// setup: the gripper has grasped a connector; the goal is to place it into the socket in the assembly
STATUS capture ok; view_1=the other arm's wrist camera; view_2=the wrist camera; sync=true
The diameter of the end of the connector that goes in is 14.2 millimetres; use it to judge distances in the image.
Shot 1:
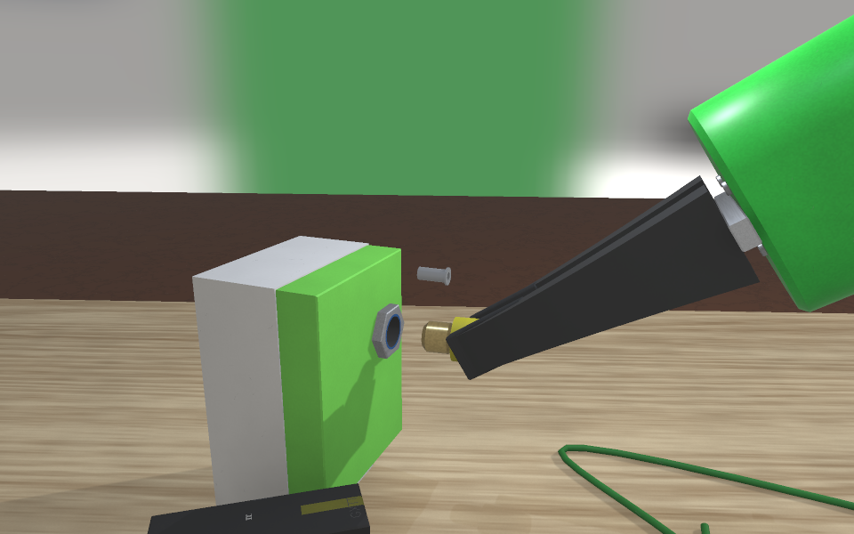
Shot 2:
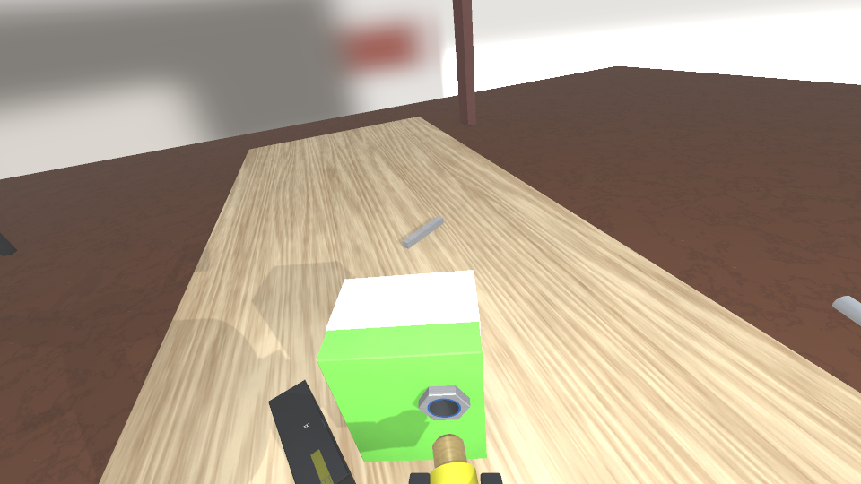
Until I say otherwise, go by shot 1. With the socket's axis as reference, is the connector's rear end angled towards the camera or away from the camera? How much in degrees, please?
away, 7 degrees

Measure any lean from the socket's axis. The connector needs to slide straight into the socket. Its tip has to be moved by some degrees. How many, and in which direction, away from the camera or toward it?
7 degrees, away from the camera.

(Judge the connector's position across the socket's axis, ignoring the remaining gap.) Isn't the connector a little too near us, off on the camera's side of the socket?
No

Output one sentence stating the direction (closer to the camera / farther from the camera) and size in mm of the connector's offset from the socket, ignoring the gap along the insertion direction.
The connector is 1.3 mm farther from the camera.

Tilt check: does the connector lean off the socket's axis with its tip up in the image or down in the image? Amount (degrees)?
down, 4 degrees

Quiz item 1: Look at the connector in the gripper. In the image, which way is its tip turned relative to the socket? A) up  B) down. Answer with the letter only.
B
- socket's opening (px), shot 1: (393, 331)
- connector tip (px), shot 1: (424, 335)
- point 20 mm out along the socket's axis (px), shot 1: (433, 338)
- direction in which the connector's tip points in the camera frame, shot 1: [-0.97, -0.07, 0.24]
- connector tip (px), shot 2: (447, 440)
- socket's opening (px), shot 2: (444, 408)
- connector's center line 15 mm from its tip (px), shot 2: (452, 477)
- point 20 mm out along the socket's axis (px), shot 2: (444, 452)
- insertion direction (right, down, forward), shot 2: [0.02, -0.55, 0.83]
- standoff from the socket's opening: 14.8 mm
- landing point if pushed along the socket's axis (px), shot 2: (446, 408)
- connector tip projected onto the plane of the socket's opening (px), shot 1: (394, 331)
